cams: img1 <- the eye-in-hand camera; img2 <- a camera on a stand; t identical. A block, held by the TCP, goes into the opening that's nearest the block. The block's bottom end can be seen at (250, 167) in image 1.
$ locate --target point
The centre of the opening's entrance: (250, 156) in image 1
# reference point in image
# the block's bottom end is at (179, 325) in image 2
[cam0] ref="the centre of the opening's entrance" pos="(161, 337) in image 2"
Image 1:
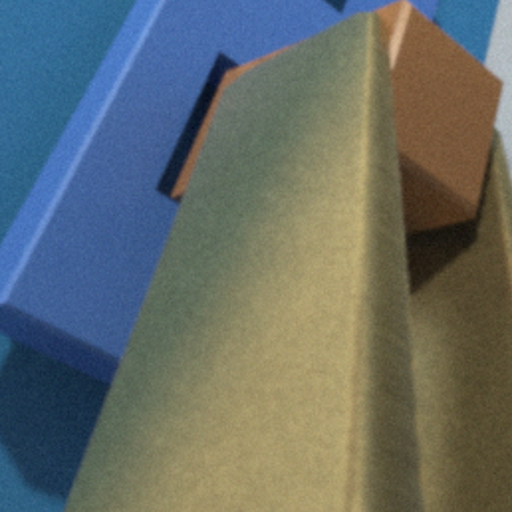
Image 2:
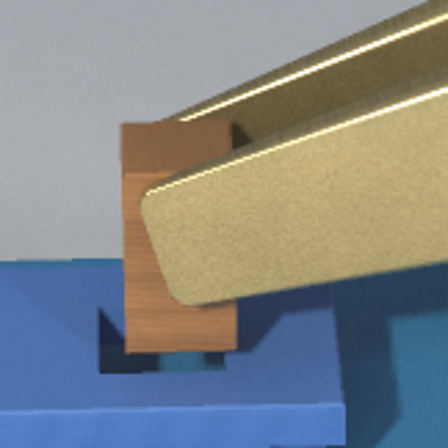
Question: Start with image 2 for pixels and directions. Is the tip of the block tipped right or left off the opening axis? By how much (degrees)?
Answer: 0°
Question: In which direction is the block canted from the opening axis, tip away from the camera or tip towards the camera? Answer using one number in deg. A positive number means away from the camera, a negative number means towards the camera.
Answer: -1
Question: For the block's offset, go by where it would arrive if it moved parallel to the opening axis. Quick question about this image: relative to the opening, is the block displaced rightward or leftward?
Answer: It's displaced rightward.
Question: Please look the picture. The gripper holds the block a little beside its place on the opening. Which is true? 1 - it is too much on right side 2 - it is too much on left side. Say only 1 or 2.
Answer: 1
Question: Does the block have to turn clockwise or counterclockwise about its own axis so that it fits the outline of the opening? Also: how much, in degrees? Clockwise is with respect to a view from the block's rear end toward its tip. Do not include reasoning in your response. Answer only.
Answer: 0°
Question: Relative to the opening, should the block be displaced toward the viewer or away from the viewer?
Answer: Away from the viewer
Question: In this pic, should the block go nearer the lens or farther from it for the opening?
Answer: Farther
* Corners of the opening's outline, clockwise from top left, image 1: (219, 50), (330, 129), (282, 266), (155, 189)
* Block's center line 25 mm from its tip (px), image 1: (426, 110)
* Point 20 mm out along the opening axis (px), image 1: (381, 111)
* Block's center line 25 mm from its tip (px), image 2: (176, 160)
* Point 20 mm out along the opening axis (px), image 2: (158, 207)
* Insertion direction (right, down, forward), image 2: [0.03, 0.83, 0.55]
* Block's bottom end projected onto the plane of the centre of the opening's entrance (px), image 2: (179, 341)
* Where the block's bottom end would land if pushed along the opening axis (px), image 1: (235, 172)
